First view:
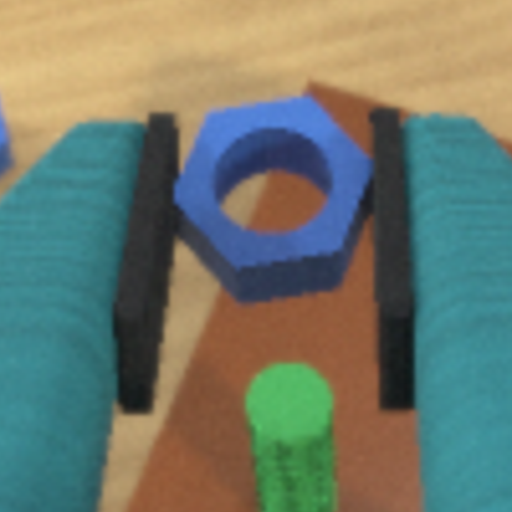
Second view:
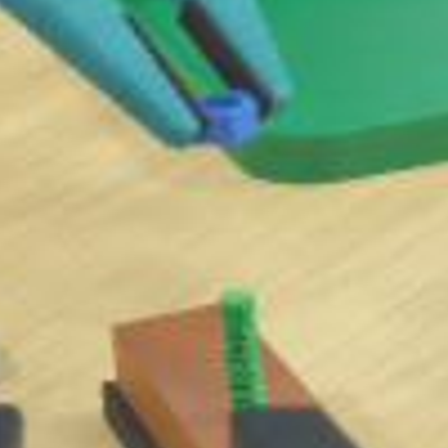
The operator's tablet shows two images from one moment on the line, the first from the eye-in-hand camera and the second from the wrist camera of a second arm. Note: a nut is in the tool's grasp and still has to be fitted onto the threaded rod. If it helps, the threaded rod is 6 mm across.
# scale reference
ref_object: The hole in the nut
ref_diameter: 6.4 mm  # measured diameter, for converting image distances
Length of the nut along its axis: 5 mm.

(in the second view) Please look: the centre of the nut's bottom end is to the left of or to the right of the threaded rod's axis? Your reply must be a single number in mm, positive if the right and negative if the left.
+0.1
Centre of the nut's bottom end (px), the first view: (275, 222)
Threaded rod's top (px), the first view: (289, 401)
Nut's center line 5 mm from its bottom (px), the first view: (272, 181)
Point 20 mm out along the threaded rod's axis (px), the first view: (279, 274)
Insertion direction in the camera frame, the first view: [0.04, 0.43, 0.90]
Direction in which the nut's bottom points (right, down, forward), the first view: [0.04, 0.43, 0.90]
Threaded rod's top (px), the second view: (236, 294)
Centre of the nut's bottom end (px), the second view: (223, 135)
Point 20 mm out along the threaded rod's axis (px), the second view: (226, 174)
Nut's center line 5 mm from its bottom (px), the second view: (221, 103)
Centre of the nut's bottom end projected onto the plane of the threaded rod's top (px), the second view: (237, 295)
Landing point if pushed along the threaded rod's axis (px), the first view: (289, 398)
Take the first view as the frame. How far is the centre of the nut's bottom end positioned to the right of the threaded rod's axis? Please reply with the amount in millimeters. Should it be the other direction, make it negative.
0.0
